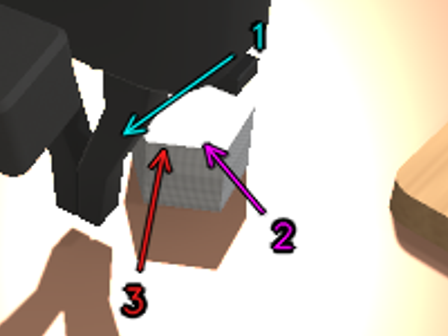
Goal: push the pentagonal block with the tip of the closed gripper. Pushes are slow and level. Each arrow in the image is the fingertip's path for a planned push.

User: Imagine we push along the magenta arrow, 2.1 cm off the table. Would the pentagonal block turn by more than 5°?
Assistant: No
